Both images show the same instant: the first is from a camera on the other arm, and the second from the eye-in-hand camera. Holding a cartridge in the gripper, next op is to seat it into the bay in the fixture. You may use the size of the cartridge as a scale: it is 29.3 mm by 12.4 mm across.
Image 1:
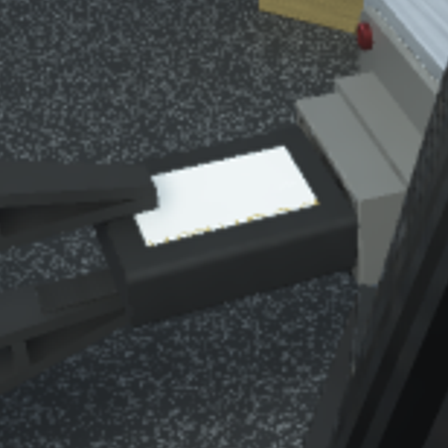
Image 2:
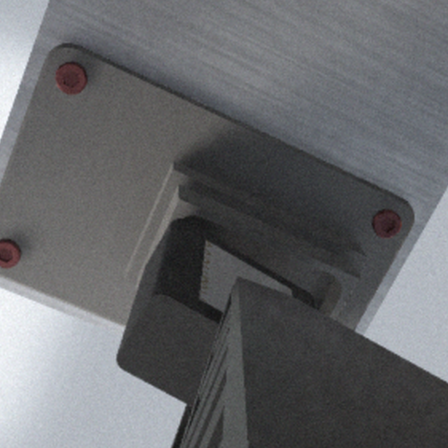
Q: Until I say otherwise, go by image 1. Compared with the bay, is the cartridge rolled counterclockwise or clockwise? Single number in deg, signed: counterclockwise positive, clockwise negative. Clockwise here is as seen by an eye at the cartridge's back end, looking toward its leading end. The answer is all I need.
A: -6.0
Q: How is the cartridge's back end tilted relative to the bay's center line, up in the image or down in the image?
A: down
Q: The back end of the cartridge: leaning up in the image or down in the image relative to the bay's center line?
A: down
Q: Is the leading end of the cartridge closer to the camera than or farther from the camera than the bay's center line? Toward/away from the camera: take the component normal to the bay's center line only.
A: closer
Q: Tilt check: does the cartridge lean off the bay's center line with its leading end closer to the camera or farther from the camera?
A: farther
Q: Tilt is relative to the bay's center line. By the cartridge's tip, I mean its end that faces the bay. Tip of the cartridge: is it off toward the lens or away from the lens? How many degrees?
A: Away from the lens, 2.6°
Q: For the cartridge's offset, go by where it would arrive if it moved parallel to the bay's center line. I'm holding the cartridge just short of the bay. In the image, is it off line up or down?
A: down
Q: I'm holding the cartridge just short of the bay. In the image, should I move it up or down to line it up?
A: up
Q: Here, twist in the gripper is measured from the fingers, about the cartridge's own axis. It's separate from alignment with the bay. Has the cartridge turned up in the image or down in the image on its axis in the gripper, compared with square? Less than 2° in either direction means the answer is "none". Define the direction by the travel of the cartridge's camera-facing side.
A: down
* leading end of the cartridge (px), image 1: (326, 194)
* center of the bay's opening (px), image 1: (326, 190)
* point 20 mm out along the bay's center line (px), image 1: (220, 212)
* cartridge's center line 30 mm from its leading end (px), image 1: (164, 234)
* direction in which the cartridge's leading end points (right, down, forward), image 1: [0.90, -0.23, 0.37]
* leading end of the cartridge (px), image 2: (230, 286)
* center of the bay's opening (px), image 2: (248, 284)
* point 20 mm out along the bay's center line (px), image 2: (257, 327)
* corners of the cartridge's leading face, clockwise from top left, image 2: (175, 214), (318, 297), (281, 353), (140, 273)
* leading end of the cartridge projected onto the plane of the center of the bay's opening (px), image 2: (229, 284)
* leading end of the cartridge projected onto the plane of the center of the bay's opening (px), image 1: (331, 193)
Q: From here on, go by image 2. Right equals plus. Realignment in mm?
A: 3.3 mm
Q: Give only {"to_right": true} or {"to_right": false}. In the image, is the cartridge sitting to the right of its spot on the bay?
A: {"to_right": false}
